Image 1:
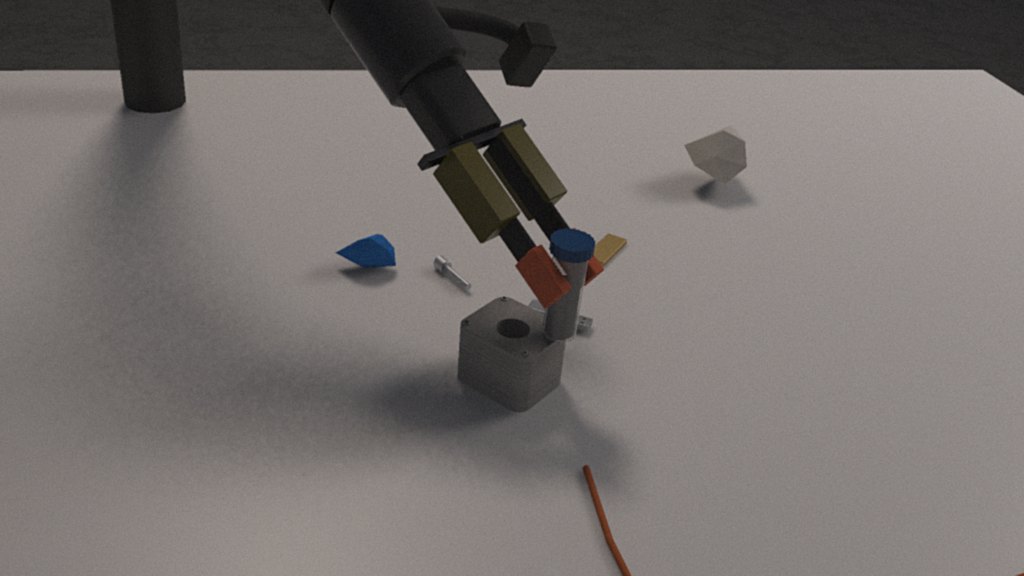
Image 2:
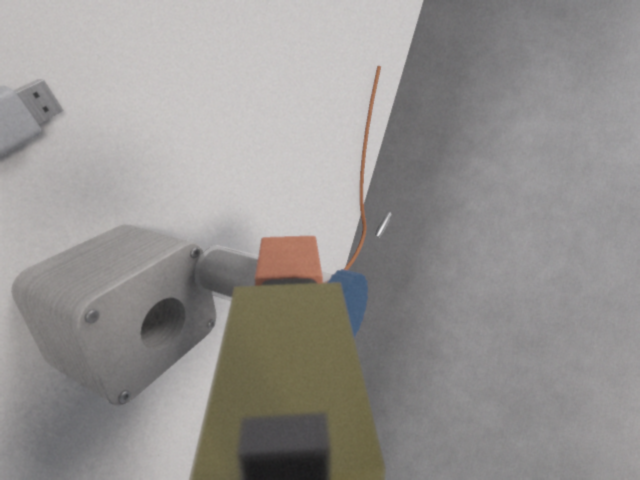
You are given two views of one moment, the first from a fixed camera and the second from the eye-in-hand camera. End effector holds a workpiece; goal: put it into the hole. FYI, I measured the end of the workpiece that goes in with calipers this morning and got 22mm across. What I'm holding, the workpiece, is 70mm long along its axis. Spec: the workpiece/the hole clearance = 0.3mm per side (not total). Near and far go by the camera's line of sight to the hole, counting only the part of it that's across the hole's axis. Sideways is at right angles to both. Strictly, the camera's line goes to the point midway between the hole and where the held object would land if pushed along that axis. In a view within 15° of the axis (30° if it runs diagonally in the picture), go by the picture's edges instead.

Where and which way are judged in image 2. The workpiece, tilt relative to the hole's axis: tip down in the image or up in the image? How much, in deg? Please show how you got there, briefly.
Tip at (211, 268)
50 mm back along its center line: (307, 296)
If it were straight, that would be at (305, 298)
The difference has a component of 2.7 px up in the image
At about 2.57 px/mm, that's 2.7 / 2.57 = 1.1 mm
Its back end leans asin(1.1 / 50) = 1° that way, so its tip points down in the image
=> 1 deg down
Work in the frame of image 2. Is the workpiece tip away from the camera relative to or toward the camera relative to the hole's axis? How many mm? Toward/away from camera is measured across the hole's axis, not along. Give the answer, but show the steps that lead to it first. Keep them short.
Image 2: tip at (211, 268), hole at (164, 323)
Image 1: tip at (558, 333), hole at (513, 328)
Let g be the gap along the axis, d the offset away from image 2's camera, and s the offset downward in image 2
s ≈ -28.5 mm
In image 2 it looks 6.6 mm out along the axis: 0.72 g + 0.69 d + 0.08 s = 6.6
In image 1 it looks -0.3 mm out along the axis: 0.82 g - 0.57 d - 0.08 s = -0.3
Solving: g = 3.4 mm, d = 9.4 mm
=> 9.4 mm away
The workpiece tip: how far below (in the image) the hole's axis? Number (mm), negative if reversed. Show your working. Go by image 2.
Tip at (211, 268), hole at (164, 323)
Gap along the axis ≈ 3.3 mm
Pushed straight in, it lands at (205, 267)
Its miss has a component of 67.7 px up in the image
Scale that way ≈ 2.37 px/mm
Offset = 67.7 / 2.37 = 28.6 mm
=> -28.6
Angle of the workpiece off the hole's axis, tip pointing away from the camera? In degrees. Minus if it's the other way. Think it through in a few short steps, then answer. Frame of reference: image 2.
If it were straight, the workpiece would be seen about 49° from end-on
It's seen about 50° from end-on
Its back end leans 50 - 49 = 1° away from the camera, so its tip points toward the camera
=> -1
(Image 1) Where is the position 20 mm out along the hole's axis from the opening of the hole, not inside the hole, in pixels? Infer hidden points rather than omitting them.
(515, 302)
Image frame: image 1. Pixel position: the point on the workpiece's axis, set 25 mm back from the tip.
(563, 301)
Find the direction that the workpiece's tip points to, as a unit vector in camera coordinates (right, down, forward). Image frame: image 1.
[-0.10, 0.83, 0.55]
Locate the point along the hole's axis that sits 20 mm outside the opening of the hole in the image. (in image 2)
(199, 339)
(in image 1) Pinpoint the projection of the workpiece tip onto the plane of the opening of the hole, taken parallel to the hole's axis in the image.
(558, 337)
